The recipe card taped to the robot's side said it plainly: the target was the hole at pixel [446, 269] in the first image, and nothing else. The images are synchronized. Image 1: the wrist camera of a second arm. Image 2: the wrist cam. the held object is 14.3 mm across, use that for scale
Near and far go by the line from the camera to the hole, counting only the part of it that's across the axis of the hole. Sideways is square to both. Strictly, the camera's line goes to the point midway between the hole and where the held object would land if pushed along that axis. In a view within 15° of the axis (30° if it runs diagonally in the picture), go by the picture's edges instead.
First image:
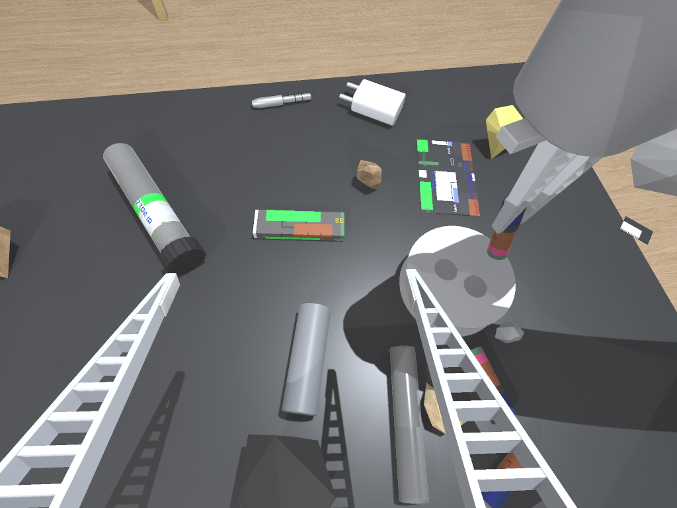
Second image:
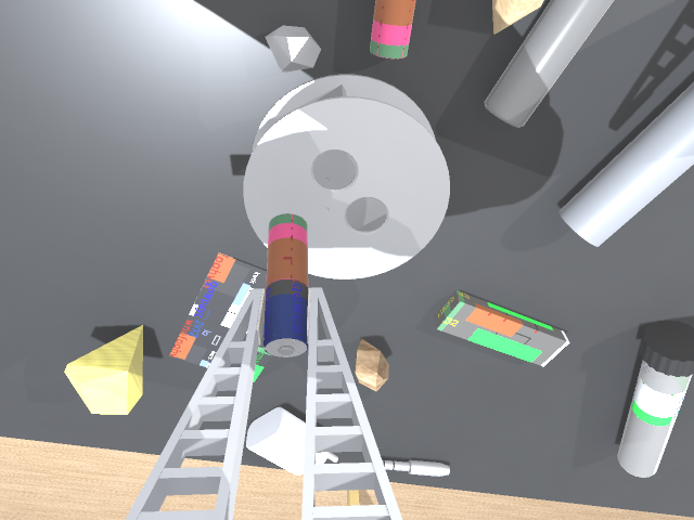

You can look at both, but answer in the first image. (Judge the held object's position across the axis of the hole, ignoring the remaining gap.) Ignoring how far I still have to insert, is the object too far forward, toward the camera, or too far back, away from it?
It's too far back.
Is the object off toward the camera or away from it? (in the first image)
away
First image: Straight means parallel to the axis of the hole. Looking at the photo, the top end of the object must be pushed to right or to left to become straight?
right
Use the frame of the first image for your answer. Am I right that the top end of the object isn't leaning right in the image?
Yes
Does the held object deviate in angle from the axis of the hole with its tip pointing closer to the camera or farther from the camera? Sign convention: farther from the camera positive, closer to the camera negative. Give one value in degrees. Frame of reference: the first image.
-4
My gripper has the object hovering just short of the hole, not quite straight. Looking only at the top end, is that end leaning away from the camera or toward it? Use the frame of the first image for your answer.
Away from the camera.
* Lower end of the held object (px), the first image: (497, 252)
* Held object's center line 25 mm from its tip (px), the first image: (505, 229)
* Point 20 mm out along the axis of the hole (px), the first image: (455, 258)
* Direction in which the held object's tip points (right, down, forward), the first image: [0.10, 0.64, 0.76]
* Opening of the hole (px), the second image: (366, 216)
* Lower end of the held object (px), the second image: (288, 225)
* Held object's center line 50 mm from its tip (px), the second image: (286, 348)
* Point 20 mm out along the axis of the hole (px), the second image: (370, 244)
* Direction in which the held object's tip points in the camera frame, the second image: [-0.06, -0.81, 0.58]
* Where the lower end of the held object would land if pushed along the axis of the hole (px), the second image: (291, 198)
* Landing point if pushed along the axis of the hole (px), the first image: (485, 263)
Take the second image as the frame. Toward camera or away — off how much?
8.8 mm toward the camera.
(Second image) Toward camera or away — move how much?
8.8 mm away from the camera.
